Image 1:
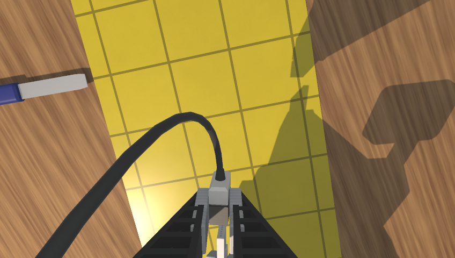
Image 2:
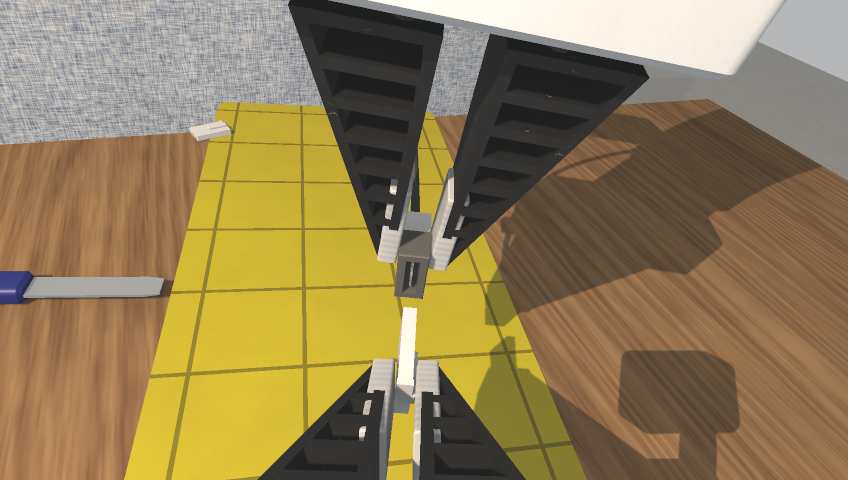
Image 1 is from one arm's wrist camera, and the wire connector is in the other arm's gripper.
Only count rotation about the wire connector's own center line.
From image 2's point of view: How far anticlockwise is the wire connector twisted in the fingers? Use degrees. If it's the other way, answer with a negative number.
-5.2

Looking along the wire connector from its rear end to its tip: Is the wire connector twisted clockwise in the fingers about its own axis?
yes
